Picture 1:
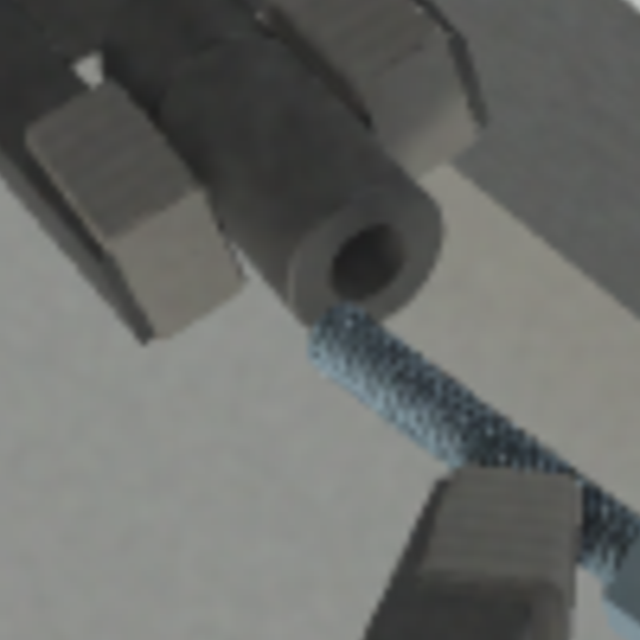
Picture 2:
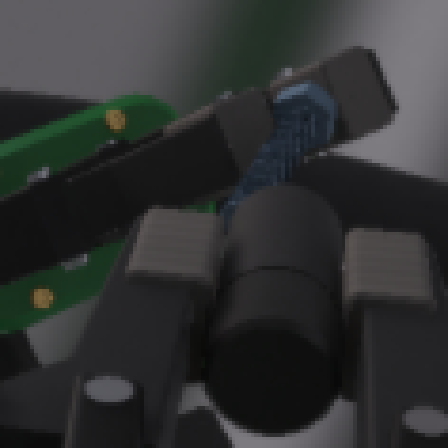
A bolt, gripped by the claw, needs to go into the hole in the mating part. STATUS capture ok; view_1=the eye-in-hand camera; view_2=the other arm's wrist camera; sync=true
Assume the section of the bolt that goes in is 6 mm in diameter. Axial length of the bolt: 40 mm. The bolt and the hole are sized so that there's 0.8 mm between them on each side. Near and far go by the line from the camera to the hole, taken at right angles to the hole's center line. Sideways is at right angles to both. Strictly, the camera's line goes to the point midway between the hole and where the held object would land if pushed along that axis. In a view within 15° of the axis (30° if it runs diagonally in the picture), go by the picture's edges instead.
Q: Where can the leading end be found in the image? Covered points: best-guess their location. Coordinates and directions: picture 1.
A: [331, 333]
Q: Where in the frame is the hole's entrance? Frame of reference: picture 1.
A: [368, 262]
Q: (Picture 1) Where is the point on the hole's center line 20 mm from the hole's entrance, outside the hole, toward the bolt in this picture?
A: [498, 406]
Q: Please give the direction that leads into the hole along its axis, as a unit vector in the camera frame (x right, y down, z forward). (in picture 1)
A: [-0.61, -0.55, 0.57]
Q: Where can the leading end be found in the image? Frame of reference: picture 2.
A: [239, 221]
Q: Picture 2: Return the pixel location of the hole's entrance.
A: [285, 235]
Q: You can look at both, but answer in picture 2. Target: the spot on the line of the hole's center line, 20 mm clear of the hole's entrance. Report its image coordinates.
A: [290, 179]
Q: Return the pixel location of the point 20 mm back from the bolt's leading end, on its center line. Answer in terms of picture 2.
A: [277, 160]
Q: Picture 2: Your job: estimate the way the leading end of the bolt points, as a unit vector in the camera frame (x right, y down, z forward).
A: [-0.20, 0.38, -0.90]
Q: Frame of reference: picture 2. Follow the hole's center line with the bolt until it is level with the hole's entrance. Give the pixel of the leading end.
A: [236, 236]
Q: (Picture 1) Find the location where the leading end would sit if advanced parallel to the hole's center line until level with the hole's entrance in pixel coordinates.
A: [301, 297]
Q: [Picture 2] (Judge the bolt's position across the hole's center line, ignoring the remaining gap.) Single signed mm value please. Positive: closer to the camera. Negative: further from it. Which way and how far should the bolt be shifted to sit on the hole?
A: 1.2
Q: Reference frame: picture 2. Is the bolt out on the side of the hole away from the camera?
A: Yes
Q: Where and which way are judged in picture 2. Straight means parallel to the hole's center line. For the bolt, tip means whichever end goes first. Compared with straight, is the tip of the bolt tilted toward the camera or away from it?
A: The tip is tilted 6.1° away from the camera.
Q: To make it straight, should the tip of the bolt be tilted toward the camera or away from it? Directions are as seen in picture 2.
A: The tip should be tilted 6.1° toward the camera.
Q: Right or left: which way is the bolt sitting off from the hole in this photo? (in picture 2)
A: left
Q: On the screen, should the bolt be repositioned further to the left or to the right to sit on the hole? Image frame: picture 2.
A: It should be repositioned further to the right.
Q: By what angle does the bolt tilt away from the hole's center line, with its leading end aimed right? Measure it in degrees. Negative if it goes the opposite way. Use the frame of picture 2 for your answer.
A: -11.6
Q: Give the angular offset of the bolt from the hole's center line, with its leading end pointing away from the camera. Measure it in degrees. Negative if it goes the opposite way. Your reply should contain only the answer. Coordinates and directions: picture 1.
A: -8.1
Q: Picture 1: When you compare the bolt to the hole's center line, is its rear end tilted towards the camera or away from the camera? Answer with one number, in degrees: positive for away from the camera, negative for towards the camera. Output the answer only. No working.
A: 8.1
